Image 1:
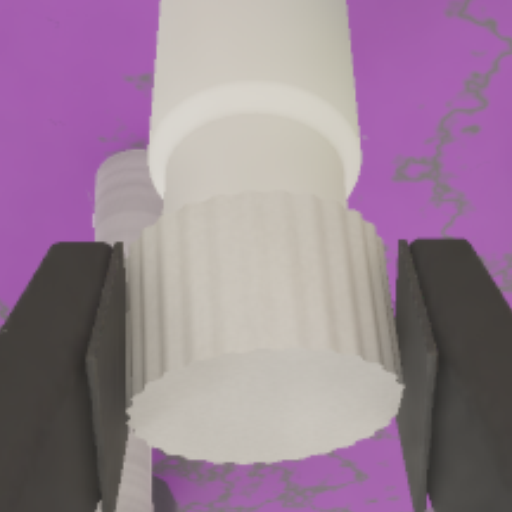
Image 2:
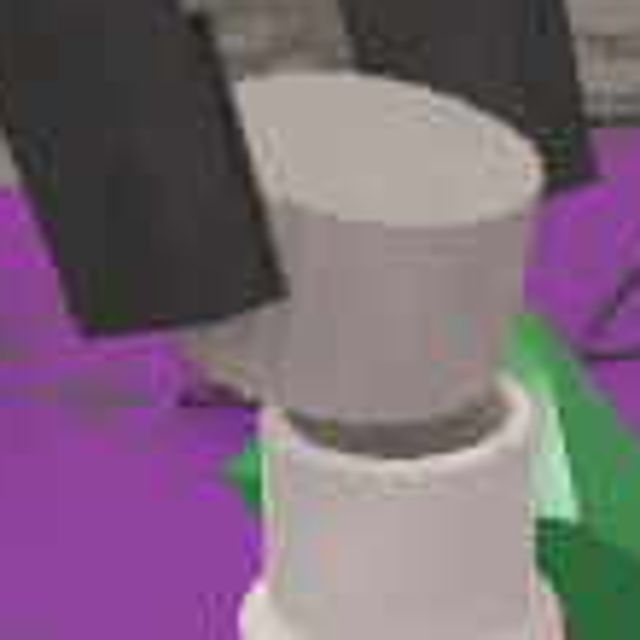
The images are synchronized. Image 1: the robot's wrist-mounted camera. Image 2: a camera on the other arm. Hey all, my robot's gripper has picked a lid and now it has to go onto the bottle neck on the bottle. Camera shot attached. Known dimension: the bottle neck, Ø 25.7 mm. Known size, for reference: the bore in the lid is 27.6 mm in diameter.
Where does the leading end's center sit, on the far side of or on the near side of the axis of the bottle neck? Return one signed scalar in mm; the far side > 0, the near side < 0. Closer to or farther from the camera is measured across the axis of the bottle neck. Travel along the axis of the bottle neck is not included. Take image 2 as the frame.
5.9

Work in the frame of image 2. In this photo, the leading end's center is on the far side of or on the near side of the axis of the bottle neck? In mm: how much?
5.9 mm to the far side

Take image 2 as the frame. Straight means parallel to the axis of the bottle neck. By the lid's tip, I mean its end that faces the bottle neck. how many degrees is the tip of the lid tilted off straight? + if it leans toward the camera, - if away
-5.2°

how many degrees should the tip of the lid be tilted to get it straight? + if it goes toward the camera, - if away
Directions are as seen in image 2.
+5.2°

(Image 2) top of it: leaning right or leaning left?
right

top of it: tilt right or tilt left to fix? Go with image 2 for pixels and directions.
left

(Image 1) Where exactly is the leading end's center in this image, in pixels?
x=254, y=265

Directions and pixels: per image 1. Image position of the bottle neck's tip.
x=255, y=278

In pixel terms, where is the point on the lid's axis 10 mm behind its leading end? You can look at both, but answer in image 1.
x=260, y=336

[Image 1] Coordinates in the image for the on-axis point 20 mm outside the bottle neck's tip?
x=256, y=403

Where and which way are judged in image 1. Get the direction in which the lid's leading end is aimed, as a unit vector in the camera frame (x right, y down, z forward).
[-0.09, -0.87, 0.49]

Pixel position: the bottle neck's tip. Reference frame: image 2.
x=398, y=407

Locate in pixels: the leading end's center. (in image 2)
x=336, y=333

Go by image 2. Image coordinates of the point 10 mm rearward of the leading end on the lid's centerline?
x=352, y=240

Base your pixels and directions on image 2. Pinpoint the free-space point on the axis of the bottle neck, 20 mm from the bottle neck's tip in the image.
x=395, y=206

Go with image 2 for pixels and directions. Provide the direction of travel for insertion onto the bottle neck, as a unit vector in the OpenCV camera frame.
[0.03, 0.93, 0.36]

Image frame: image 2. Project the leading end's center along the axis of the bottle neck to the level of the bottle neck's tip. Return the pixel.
x=337, y=381

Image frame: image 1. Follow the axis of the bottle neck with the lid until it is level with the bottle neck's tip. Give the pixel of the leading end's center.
x=254, y=236
